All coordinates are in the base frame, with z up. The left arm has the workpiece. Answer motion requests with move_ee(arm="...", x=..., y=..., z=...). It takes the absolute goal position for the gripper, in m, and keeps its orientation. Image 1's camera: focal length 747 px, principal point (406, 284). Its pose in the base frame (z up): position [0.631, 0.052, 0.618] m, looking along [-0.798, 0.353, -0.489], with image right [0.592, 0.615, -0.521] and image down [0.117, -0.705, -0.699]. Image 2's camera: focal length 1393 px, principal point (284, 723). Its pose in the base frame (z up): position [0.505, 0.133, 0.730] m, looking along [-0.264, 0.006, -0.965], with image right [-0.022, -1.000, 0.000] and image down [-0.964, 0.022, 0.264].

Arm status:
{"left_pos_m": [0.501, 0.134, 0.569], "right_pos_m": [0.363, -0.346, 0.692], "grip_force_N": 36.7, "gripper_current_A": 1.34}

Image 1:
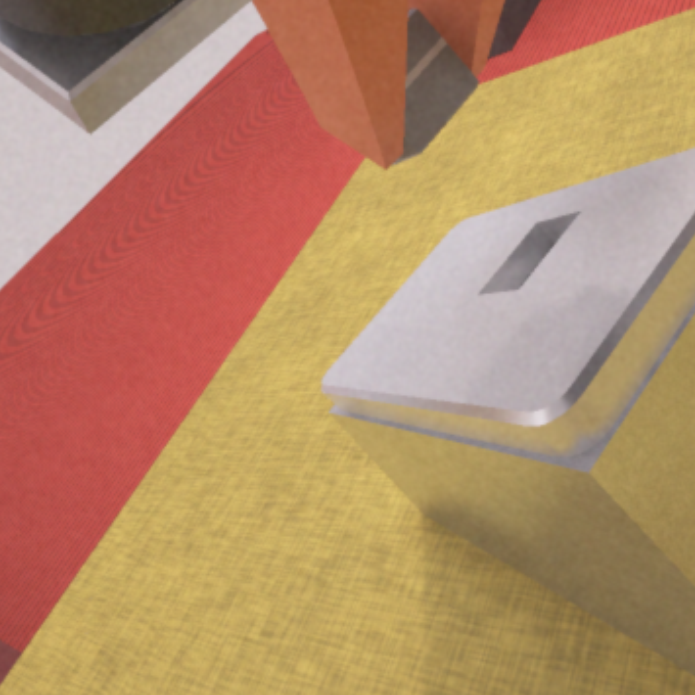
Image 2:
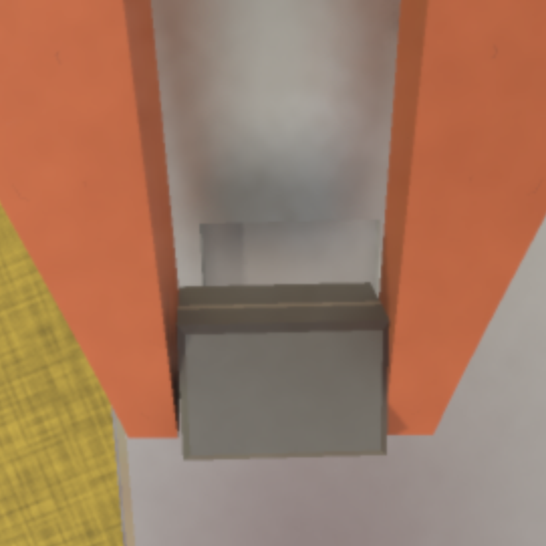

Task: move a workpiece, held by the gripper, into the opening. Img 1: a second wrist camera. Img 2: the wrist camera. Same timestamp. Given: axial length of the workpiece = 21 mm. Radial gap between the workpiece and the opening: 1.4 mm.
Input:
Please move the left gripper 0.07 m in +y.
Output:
move_ee(arm="left", x=0.501, y=0.204, z=0.569)
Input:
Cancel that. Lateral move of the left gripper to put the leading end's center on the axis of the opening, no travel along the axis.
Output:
move_ee(arm="left", x=0.500, y=0.132, z=0.569)
